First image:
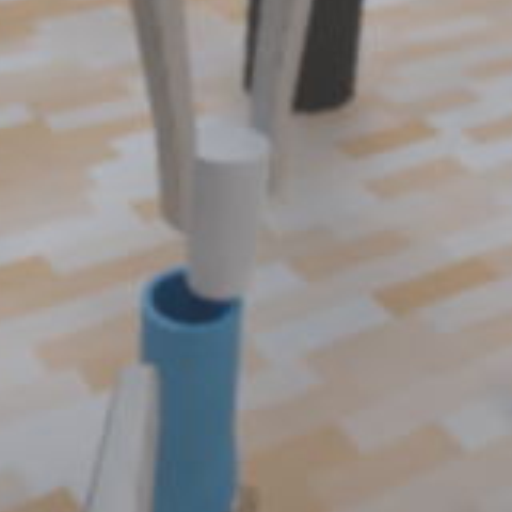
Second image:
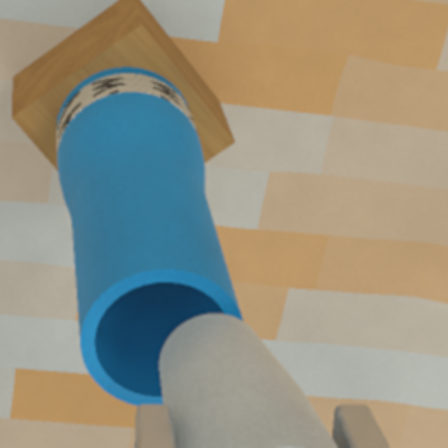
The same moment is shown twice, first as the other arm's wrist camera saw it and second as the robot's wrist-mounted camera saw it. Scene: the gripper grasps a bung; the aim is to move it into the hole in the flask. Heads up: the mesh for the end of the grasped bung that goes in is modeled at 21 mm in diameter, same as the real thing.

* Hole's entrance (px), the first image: [192, 297]
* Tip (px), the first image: [220, 281]
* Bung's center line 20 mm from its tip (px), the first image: [223, 211]
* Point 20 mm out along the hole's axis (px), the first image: [195, 232]
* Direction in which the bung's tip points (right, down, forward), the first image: [-0.04, 0.96, 0.29]
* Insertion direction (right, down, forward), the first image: [-0.05, 0.91, 0.40]
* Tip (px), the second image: [211, 361]
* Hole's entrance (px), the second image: [162, 340]
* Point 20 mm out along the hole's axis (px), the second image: [178, 425]
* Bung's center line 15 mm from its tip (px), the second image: [234, 416]
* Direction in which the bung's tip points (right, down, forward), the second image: [-0.08, -0.25, 0.96]
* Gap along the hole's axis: 2.9 mm
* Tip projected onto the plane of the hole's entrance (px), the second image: [208, 350]
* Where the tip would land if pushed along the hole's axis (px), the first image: [219, 291]

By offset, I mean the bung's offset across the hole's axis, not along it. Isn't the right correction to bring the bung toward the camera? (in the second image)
Yes

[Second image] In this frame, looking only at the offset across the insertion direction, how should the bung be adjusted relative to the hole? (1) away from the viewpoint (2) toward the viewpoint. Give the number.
2

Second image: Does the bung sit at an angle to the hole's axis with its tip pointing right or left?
Left

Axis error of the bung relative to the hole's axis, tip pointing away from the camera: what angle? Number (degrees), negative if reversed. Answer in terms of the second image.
5

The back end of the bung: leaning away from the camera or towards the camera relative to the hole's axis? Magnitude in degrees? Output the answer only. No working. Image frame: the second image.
5 deg towards

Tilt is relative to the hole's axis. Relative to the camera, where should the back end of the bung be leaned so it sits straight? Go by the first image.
Toward the camera

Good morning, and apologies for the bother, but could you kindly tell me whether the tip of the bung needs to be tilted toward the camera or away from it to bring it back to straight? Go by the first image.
Away
